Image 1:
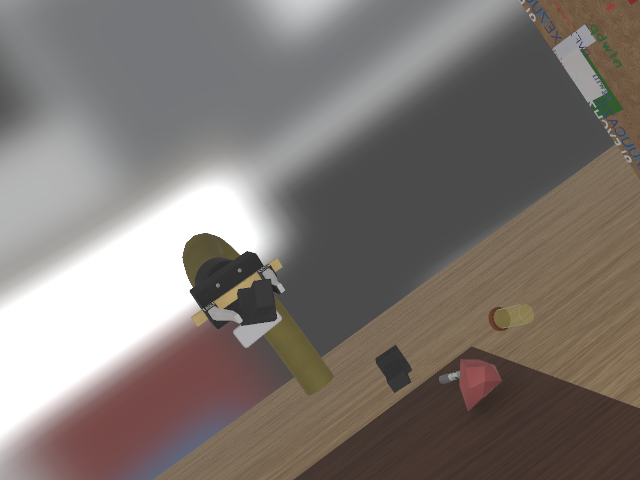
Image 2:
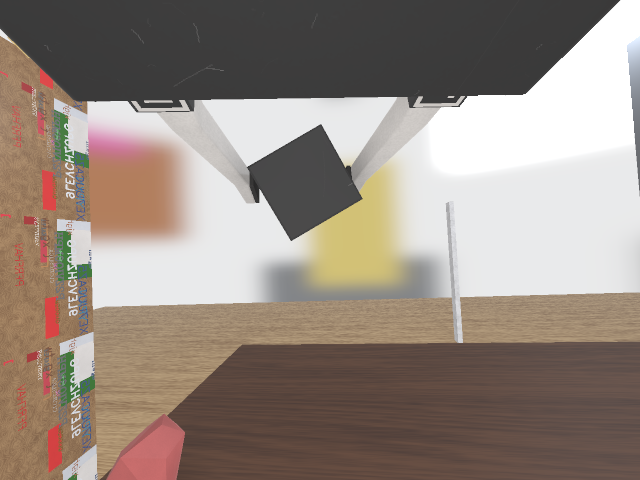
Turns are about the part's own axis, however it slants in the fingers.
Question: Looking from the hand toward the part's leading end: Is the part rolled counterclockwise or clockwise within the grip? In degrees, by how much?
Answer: counterclockwise, 27.9 degrees

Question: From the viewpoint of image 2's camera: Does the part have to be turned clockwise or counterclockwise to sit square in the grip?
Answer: clockwise

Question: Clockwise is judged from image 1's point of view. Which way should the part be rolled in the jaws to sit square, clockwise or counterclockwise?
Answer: counterclockwise
